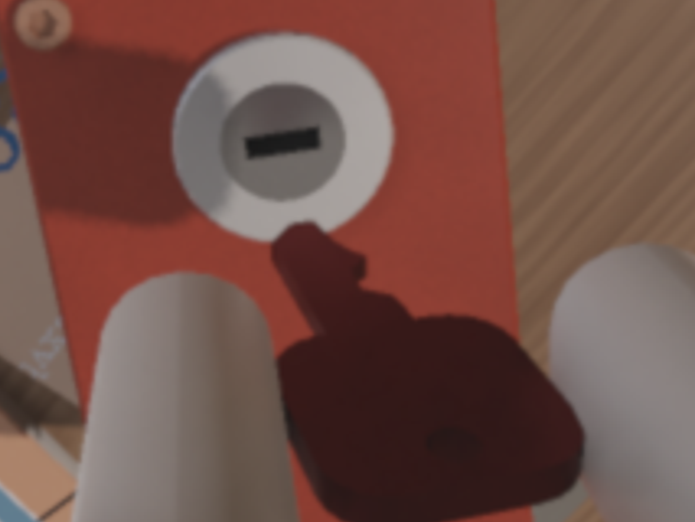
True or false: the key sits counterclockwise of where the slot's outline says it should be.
False.
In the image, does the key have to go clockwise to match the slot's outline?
No.
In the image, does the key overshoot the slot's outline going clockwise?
Yes.
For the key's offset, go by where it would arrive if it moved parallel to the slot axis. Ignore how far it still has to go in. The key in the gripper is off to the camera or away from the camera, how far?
Away from the camera, 4.0 mm.
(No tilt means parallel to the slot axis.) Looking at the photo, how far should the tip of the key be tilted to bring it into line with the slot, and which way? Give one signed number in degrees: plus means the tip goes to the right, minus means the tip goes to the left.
11°
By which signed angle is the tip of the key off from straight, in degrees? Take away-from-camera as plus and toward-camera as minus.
-8°
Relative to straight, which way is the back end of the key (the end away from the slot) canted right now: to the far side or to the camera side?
Far side
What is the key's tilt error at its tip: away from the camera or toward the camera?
The tip is off by 8° toward the camera.
